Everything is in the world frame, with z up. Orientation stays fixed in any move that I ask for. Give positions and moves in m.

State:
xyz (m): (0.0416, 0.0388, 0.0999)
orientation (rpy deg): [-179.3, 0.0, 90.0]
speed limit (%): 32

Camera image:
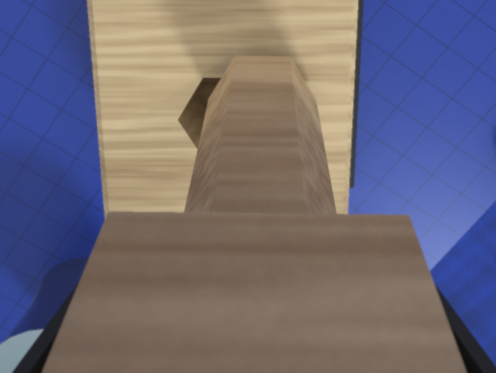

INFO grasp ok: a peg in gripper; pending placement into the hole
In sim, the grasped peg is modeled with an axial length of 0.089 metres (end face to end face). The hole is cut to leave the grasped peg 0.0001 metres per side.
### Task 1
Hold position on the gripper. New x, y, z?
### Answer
(0.0416, 0.0388, 0.0999)
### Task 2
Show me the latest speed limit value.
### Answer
32%
